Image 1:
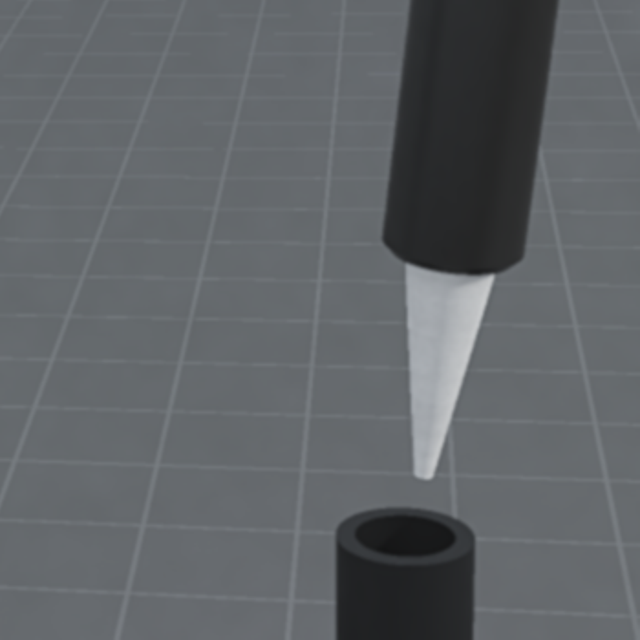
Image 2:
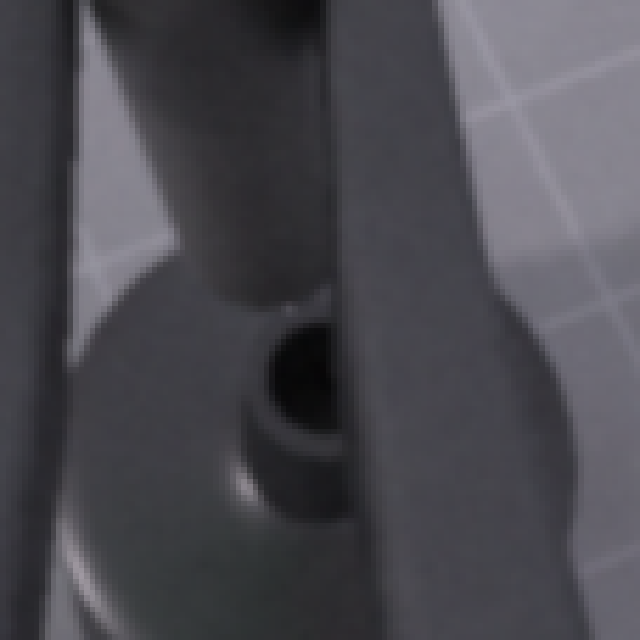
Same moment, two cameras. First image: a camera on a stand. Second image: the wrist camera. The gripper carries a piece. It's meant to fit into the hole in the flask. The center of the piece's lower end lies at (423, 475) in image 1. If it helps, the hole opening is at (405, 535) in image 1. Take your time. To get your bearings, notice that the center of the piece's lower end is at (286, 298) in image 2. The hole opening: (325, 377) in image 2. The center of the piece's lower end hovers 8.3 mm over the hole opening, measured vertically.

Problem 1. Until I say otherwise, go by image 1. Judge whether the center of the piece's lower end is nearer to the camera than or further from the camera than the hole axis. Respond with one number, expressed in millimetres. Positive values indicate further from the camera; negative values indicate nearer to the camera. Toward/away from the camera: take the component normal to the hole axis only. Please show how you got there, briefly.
Image 1: tip at (423, 475), hole at (405, 535)
Image 2: tip at (286, 298), hole at (325, 377)
Let g be the gap along the axis, d the offset away from image 1's camera, and s the offset to the right in image 1
s ≈ 1.6 mm
In image 1 it looks 5.6 mm out along the axis: 0.91 g + 0.42 d = 5.6
In image 2 it looks 5.5 mm out along the axis: 0.28 g - 0.84 d - 0.48 s = 5.5
Solving: g = 8.3 mm, d = -4.7 mm
Answer: -4.7
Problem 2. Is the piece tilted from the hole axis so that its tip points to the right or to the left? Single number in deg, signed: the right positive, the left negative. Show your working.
Tip at (423, 475)
30 mm back along its center line: (463, 161)
If it were straight, that would be at (427, 161)
The difference has a component of 36.5 px to the right
At about 11.7 px/mm, that's 36.5 / 11.7 = 3.1 mm
Its tail end leans asin(3.1 / 30) = 6° that way, so its tip points to the left
Answer: -6
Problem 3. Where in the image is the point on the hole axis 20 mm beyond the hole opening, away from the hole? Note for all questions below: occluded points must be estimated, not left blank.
(407, 337)
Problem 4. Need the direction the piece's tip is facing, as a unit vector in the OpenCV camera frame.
[-0.05, 0.96, 0.28]
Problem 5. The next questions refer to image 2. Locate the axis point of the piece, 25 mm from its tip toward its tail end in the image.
(263, 211)
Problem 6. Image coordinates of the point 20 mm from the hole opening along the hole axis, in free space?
(334, 300)
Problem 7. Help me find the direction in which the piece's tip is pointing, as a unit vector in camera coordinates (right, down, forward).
[0.07, 0.42, 0.91]
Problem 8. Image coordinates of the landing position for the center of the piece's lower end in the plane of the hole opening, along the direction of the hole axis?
(283, 330)
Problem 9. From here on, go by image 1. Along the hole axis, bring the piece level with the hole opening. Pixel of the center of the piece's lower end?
(422, 558)
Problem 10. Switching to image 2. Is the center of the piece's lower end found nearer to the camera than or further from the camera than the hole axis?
Further
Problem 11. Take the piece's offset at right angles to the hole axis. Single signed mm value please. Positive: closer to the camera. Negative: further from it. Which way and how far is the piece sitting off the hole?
-3.4
